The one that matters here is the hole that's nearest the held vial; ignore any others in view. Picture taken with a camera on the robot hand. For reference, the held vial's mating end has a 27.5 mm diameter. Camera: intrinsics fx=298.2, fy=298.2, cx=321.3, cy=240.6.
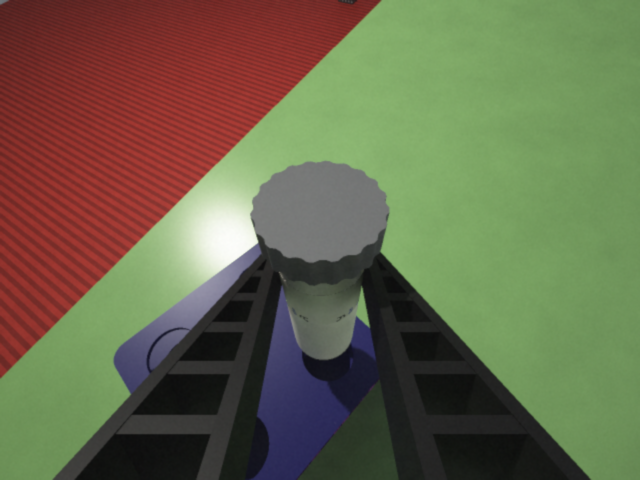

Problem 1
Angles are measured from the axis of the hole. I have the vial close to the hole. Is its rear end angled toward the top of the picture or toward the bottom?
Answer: Top
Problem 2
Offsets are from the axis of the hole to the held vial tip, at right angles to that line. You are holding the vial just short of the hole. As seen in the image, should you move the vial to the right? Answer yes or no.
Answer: Yes
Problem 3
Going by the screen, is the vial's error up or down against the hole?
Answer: The error is up on the screen.
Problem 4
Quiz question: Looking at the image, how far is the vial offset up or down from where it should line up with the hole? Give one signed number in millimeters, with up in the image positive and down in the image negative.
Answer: +4.4 mm
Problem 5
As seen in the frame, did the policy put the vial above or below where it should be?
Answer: Above
